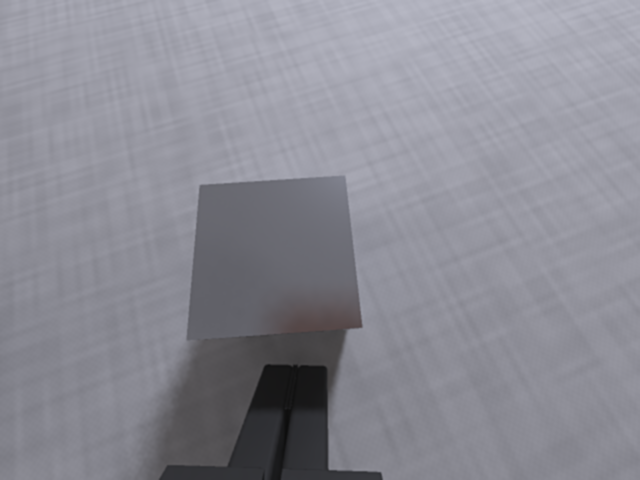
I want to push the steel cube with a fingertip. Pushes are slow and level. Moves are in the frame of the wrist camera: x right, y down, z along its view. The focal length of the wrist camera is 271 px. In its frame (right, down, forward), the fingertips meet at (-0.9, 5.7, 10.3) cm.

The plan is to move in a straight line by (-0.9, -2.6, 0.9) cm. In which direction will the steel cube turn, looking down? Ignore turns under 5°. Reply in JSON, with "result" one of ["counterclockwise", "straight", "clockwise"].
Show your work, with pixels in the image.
The push goes from (295, 389) to (276, 314).
In the image, it goes mostly up.
The center of mass is at (284, 267). Projected to the push's height, it's at (288, 273).
The push's line passes left of the center of mass.
Pushing up, left of the center of mass, turns it clockwise.
Answer: {"result": "clockwise"}

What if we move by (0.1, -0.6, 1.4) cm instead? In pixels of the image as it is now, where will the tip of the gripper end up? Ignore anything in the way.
(300, 358)

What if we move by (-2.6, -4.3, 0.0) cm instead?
(226, 276)
